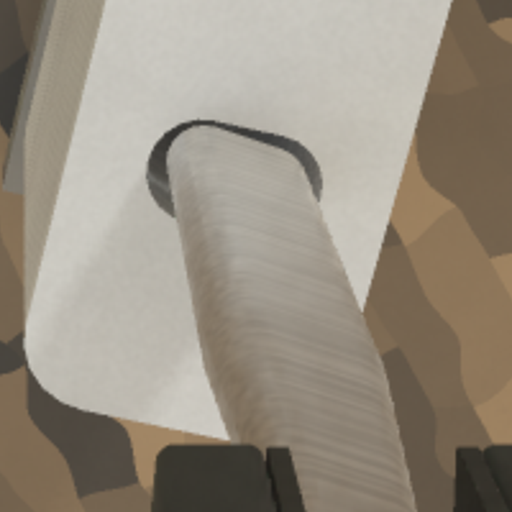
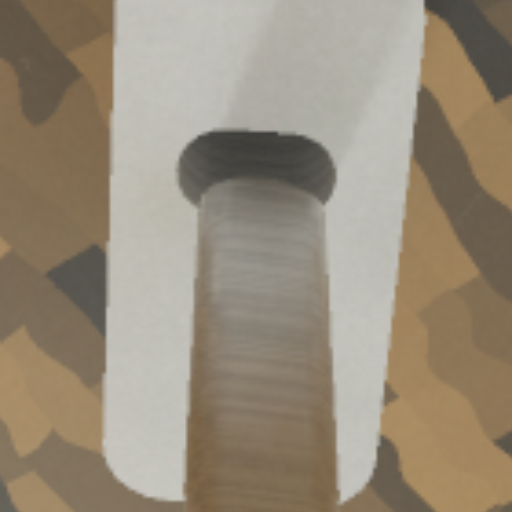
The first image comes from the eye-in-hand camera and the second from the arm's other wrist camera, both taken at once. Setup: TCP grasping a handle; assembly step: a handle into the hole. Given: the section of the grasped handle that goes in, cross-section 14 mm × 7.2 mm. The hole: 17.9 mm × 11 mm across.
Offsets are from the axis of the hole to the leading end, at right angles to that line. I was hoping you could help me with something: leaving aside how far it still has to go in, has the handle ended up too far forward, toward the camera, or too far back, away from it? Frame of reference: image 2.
back
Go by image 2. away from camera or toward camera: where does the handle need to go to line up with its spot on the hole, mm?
toward camera, 2.2 mm
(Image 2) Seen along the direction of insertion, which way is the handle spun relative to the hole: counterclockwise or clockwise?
It's spun clockwise.
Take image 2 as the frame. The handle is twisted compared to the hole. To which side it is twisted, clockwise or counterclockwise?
Clockwise
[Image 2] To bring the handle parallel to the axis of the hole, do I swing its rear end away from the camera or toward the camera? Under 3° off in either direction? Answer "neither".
neither
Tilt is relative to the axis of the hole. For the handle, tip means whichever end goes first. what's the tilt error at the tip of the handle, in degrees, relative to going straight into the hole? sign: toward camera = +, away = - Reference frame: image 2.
+2°
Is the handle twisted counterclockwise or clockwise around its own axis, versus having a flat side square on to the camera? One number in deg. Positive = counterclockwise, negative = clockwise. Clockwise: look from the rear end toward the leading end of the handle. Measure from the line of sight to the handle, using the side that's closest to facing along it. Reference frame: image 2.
-9
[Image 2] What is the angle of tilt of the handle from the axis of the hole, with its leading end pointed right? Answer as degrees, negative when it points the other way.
-1
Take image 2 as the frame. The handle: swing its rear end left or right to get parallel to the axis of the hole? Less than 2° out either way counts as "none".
none
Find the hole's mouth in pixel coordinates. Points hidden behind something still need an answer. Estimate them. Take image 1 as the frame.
[234, 179]
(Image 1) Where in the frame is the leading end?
[232, 159]
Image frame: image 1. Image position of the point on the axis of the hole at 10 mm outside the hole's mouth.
[245, 215]
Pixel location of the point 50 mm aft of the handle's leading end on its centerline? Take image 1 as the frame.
[291, 358]
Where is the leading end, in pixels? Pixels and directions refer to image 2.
[261, 194]
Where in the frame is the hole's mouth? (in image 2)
[256, 175]
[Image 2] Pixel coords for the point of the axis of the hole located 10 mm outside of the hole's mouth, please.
[254, 220]
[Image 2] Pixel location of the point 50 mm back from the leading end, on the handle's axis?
[261, 480]
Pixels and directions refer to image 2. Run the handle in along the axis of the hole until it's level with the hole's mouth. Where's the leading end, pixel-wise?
[262, 192]
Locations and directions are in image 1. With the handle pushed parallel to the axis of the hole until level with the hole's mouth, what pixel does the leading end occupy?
[232, 158]
